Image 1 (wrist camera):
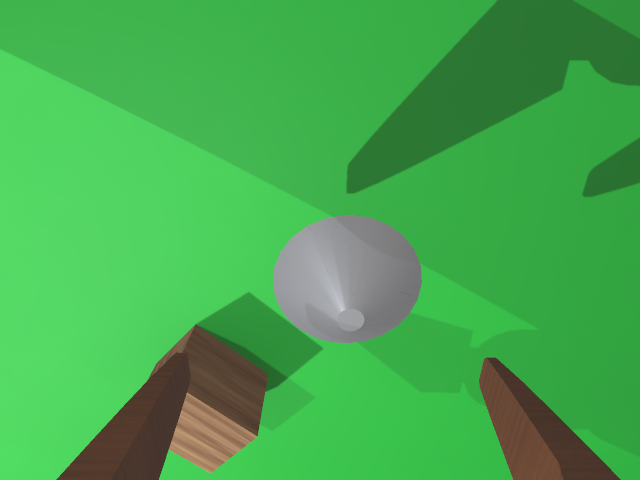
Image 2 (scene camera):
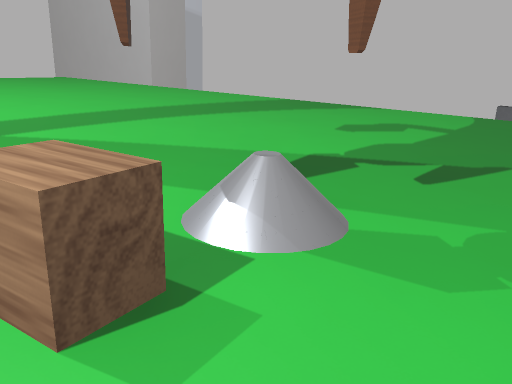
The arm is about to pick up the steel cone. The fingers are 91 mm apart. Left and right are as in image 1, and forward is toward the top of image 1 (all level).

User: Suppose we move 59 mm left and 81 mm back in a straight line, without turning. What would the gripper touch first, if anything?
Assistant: Nothing
